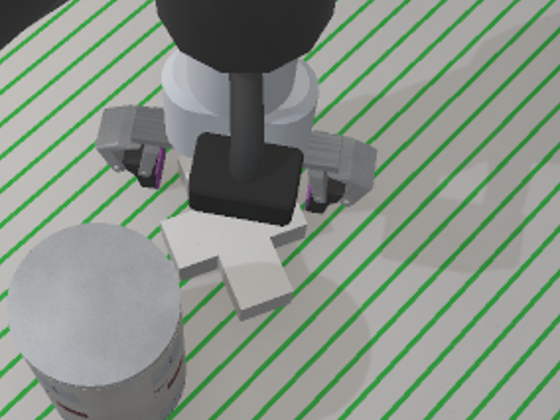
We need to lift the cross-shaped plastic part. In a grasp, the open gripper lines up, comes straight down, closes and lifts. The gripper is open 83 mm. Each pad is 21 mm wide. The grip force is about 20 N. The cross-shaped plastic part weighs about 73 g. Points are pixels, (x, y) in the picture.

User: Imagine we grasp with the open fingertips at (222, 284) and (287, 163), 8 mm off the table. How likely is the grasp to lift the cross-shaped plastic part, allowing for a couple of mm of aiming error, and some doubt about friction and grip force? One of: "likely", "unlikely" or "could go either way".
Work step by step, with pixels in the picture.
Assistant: Way in: a finger hits the cross-shaped plastic part at (240, 285).
Answer: unlikely
